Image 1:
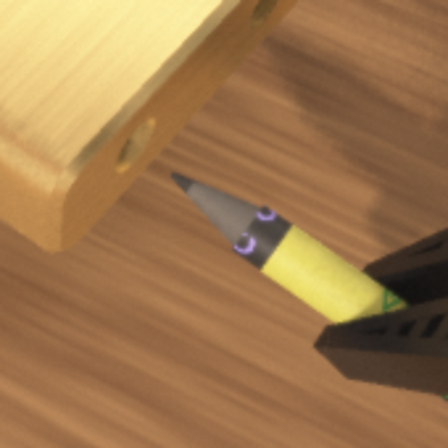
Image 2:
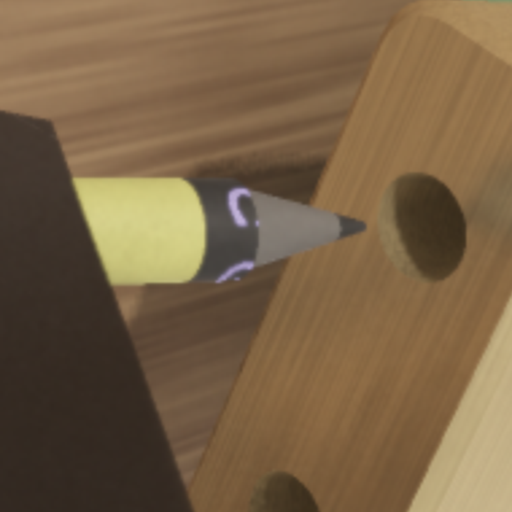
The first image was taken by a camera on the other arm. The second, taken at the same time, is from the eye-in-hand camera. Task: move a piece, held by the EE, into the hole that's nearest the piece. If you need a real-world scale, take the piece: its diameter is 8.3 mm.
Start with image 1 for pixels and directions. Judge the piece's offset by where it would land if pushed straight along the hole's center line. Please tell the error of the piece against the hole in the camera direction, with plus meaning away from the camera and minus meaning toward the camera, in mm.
+1 mm

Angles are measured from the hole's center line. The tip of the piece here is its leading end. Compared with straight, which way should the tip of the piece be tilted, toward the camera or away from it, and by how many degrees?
Away from the camera, 13°

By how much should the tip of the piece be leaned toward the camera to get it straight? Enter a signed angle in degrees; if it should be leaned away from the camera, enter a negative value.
-13°
